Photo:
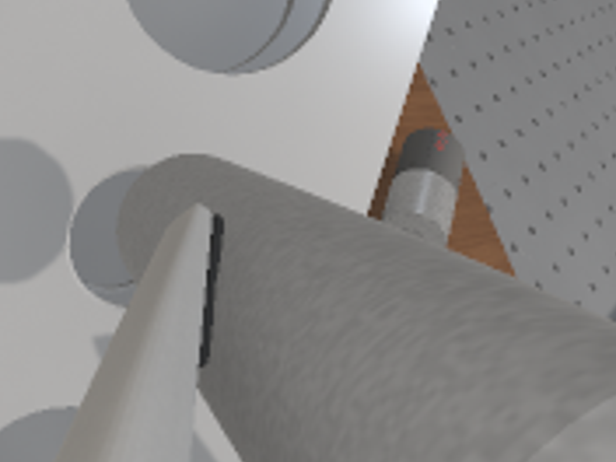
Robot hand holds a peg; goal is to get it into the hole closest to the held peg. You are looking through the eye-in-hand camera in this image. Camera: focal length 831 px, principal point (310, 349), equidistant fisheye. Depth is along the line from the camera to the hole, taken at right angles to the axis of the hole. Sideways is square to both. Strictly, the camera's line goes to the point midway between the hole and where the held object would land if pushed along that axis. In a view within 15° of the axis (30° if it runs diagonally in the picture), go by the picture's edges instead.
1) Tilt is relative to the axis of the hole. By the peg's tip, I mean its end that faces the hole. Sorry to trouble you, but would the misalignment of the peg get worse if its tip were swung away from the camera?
Yes

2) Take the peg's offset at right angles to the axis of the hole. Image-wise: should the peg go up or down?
Down

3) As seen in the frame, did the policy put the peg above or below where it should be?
Above

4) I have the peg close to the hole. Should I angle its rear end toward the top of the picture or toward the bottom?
Top
